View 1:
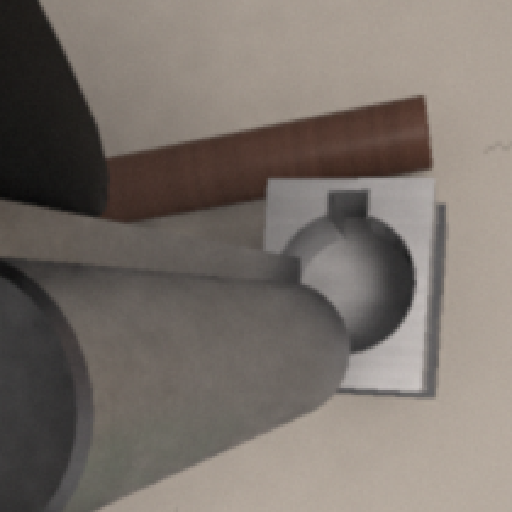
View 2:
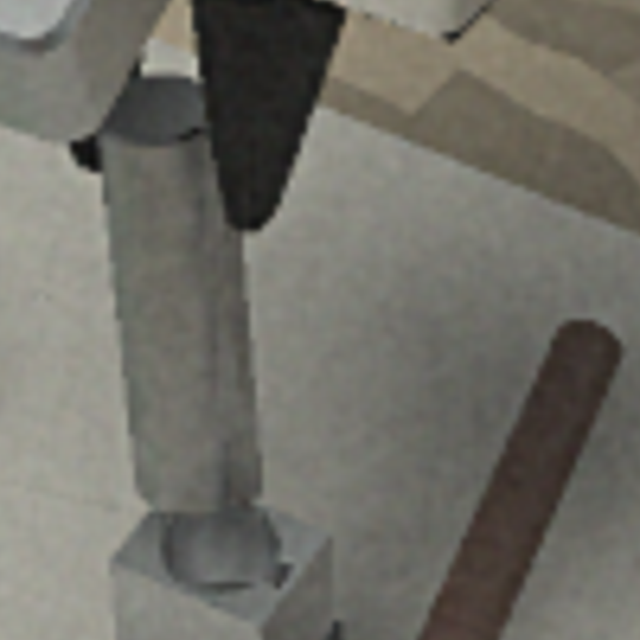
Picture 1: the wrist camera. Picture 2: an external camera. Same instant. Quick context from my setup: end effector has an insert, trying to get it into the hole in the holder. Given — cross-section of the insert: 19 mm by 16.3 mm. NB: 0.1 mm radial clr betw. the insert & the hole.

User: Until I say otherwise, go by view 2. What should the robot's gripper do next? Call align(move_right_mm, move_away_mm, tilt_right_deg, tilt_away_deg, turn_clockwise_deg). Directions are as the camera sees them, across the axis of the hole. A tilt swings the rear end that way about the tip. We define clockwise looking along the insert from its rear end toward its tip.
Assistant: align(3.5, -9.9, 1, -7, 0)
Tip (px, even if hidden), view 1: (282, 350)
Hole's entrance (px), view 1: (342, 283)
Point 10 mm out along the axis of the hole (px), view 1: (332, 273)
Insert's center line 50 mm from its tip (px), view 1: (95, 381)
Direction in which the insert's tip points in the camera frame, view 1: [0.37, -0.11, 0.92]
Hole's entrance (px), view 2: (220, 546)
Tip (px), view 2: (191, 480)
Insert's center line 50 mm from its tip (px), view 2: (165, 207)
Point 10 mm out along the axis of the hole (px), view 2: (217, 500)
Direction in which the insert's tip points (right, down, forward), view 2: [0.03, 0.78, 0.62]
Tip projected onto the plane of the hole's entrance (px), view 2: (192, 496)
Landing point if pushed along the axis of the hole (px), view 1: (287, 351)

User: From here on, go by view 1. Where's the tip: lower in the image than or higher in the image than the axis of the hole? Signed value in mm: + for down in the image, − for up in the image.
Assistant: 8.0

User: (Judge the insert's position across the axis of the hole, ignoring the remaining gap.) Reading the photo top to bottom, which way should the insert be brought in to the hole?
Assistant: Toward the top
